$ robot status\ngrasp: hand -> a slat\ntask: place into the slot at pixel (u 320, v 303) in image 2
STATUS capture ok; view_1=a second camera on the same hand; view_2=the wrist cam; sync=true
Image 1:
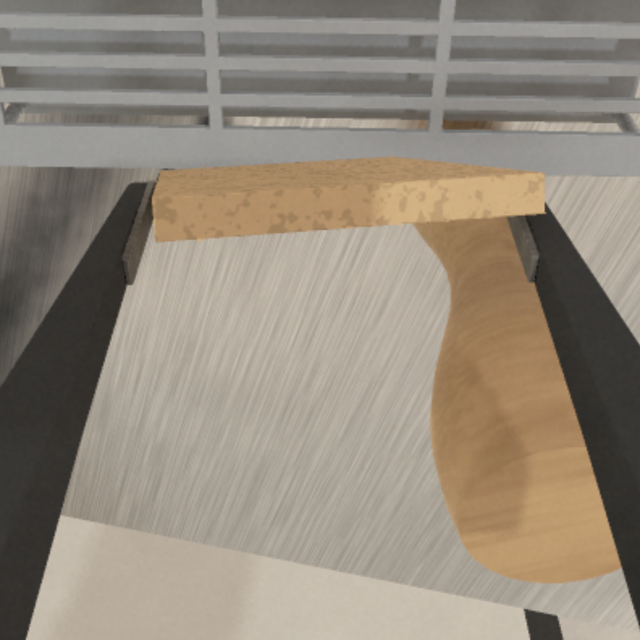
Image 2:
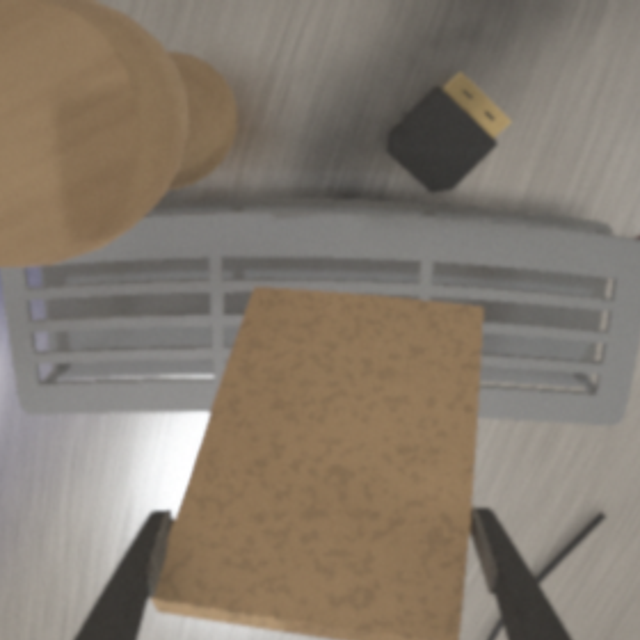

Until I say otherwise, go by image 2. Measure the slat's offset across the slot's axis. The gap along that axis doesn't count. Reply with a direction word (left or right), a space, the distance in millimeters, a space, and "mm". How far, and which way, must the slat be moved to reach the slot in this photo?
left 12.3 mm

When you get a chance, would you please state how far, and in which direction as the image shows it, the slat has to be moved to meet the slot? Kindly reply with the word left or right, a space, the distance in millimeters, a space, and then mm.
left 12.3 mm

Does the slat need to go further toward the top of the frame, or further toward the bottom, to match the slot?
Further toward the bottom

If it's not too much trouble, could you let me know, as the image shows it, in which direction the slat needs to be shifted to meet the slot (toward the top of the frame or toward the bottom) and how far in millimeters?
Toward the bottom of the frame, 9.7 mm

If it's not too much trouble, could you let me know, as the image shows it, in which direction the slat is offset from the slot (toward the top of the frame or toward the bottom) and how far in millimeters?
Toward the top of the frame, 9.7 mm

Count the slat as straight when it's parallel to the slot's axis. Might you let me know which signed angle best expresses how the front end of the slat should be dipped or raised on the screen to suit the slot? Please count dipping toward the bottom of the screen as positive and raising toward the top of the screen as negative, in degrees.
+27.0°

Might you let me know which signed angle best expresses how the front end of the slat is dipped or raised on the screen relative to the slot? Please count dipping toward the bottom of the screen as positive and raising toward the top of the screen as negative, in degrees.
-27.0°

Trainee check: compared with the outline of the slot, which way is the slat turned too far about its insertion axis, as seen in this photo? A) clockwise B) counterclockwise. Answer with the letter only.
B

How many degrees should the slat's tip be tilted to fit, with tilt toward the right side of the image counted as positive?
-10.0°
